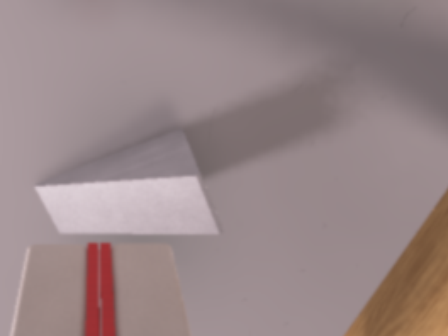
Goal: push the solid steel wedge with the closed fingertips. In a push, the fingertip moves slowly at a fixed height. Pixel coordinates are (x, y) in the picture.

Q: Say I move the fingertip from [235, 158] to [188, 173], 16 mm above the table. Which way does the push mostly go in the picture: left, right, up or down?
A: left

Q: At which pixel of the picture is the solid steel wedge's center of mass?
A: [142, 189]

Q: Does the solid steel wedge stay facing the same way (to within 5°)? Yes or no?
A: Yes
